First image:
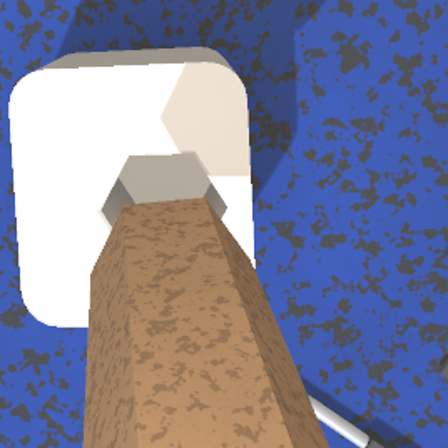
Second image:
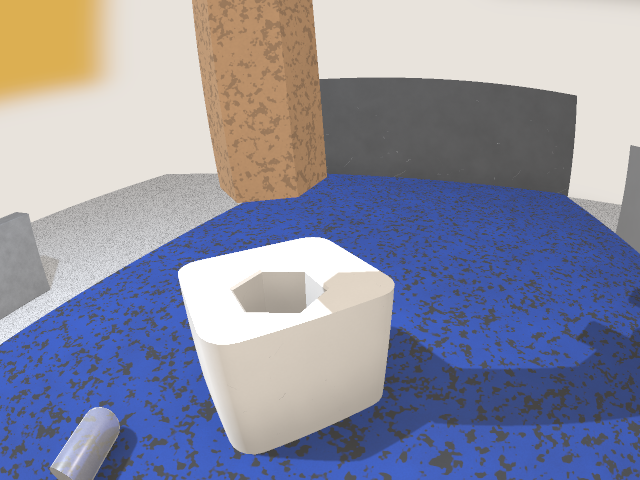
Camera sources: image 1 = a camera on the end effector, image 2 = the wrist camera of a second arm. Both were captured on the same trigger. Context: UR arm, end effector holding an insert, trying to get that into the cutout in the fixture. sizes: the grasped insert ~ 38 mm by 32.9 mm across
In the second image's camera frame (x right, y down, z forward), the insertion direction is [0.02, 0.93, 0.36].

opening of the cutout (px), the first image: (163, 209)
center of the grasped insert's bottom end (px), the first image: (170, 265)
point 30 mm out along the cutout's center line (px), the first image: (161, 245)
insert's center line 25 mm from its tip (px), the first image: (181, 328)
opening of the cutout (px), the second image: (278, 288)
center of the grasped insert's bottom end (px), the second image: (272, 181)
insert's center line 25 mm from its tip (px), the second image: (263, 110)
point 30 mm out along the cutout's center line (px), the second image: (272, 216)
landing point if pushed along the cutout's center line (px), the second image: (280, 291)
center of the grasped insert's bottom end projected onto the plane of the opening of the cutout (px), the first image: (171, 209)
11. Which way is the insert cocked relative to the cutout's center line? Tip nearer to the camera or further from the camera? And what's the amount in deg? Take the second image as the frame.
8° further
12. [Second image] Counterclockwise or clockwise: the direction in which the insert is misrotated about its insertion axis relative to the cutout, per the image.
counterclockwise
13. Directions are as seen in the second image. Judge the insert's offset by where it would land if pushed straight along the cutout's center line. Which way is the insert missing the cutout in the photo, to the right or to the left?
It's missing it to the right.
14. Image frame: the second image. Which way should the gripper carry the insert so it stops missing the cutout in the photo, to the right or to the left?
It should carry it to the left.
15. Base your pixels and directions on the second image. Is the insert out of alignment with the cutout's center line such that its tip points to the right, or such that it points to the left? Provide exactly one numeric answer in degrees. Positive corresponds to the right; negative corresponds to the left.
4
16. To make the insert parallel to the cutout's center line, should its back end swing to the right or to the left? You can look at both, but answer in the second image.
right
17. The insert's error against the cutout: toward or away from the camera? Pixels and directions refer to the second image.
Toward
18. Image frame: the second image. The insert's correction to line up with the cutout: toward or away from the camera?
Away
